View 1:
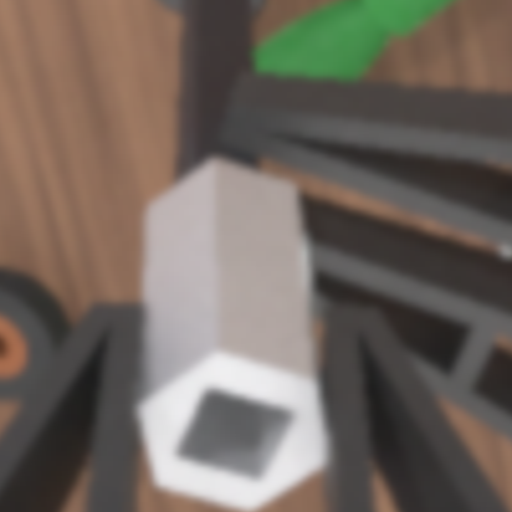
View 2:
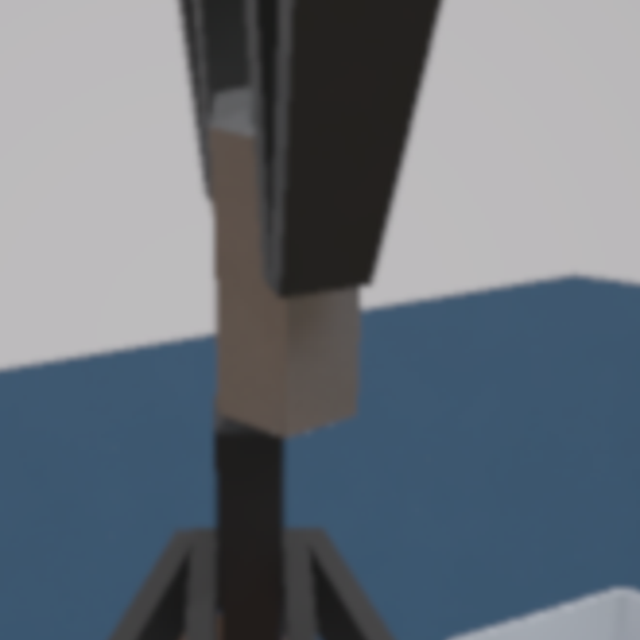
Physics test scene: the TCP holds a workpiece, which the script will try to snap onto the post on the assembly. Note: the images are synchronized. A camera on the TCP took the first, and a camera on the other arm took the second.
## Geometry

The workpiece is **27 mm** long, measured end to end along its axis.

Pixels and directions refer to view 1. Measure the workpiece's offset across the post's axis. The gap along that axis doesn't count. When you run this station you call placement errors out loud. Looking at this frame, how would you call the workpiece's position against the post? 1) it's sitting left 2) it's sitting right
2
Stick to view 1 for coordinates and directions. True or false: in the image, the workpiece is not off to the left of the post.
True
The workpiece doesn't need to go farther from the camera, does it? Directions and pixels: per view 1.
Yes, it does.
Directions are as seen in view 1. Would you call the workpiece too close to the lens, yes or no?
Yes
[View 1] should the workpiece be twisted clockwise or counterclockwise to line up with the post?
counterclockwise
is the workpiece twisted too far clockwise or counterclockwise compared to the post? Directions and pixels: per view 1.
clockwise
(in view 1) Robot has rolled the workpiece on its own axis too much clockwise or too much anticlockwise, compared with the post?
clockwise
